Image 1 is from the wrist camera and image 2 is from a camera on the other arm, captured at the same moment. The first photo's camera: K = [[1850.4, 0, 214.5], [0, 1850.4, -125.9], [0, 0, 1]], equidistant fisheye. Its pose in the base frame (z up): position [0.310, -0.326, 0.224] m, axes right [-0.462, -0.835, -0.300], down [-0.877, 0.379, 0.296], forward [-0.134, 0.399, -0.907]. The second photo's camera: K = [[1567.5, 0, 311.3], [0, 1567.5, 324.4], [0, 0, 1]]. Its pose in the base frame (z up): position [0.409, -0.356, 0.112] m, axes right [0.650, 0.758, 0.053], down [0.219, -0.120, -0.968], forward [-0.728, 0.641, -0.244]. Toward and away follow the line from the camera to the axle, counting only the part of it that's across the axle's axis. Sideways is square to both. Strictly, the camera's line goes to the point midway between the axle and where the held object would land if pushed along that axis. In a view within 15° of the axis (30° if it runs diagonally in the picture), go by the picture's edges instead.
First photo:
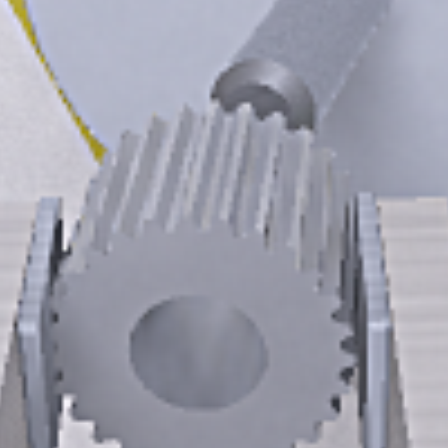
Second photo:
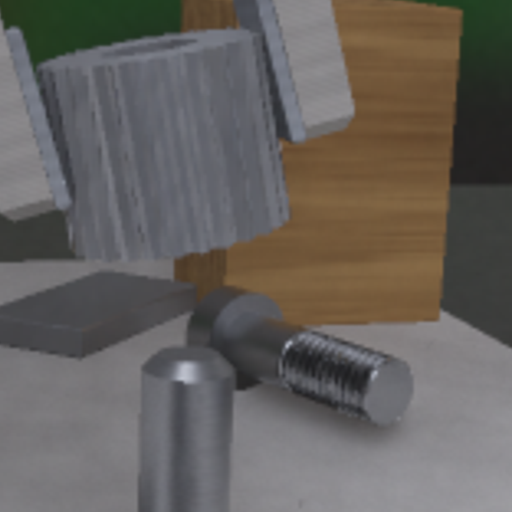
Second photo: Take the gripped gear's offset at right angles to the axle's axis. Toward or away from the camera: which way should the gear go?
Toward the camera
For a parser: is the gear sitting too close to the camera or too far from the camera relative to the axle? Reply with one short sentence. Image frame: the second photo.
It is too far from the camera.
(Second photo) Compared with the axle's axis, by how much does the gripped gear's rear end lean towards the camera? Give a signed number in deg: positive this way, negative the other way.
1.5
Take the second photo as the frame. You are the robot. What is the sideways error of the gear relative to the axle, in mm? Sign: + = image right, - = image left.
-1.4 mm
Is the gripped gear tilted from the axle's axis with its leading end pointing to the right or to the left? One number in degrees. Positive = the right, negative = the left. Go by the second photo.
11.5
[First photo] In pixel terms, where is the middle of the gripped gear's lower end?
(223, 227)
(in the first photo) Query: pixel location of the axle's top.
(257, 117)
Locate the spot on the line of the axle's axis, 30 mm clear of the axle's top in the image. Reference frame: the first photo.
(161, 259)
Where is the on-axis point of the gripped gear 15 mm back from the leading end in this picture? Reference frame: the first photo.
(206, 309)
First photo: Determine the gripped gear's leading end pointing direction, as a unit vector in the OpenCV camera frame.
[0.10, -0.31, 0.95]
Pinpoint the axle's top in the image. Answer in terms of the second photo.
(188, 353)
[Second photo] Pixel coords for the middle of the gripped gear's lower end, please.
(181, 231)
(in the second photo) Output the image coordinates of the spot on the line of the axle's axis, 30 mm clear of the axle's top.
(197, 104)
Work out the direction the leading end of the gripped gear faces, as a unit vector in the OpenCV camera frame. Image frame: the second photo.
[0.15, 0.95, 0.28]
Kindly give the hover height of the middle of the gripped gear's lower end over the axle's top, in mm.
14.0
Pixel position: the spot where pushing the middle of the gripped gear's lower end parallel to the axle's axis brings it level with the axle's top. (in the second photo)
(178, 342)
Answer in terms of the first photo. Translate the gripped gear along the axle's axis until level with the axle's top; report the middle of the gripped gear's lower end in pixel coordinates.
(263, 164)
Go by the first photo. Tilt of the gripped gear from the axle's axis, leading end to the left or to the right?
Left
